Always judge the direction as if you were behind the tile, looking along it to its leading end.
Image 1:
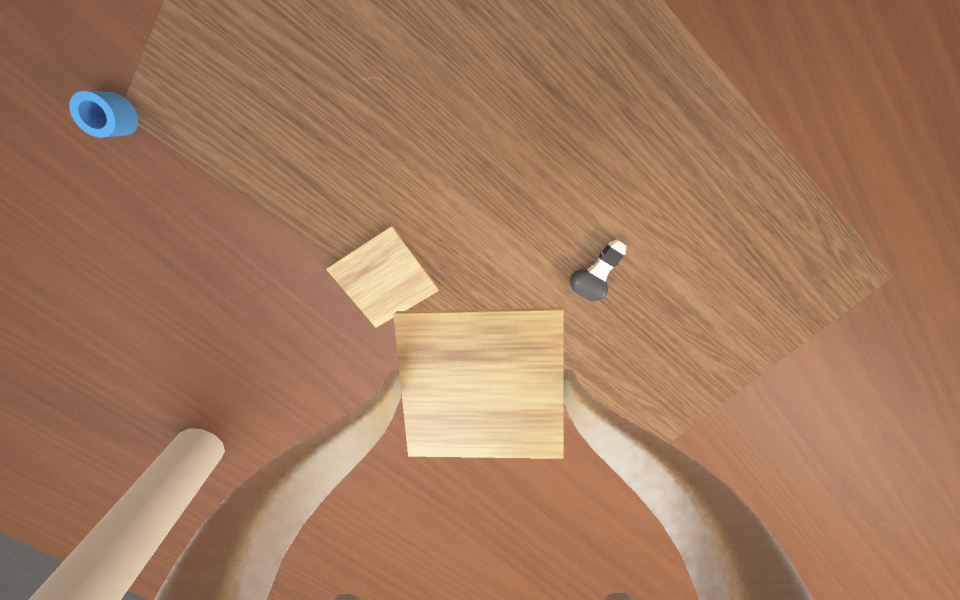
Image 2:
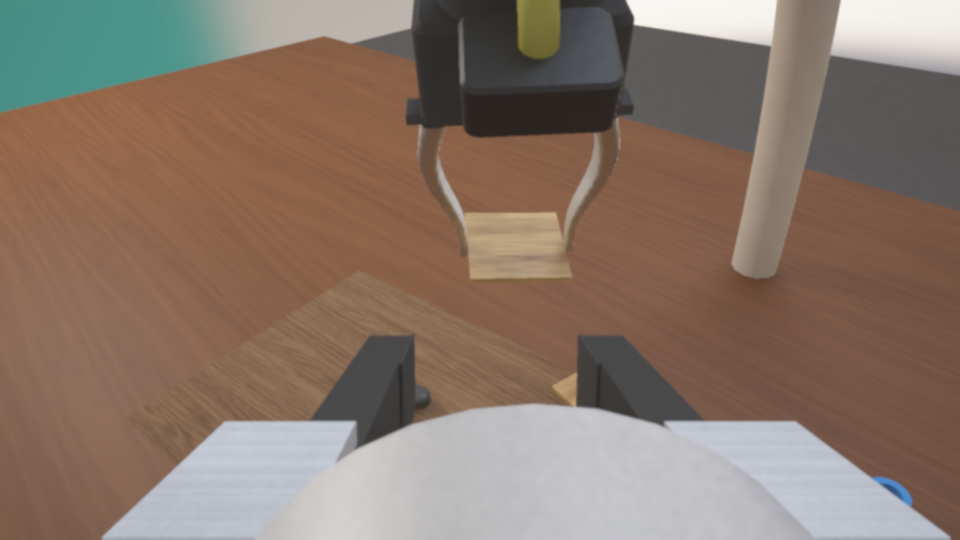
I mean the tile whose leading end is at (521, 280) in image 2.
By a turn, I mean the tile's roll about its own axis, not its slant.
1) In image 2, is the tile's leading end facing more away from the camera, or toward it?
toward

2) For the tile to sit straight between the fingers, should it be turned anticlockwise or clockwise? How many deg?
clockwise, 5°

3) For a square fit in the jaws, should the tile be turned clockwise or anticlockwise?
clockwise
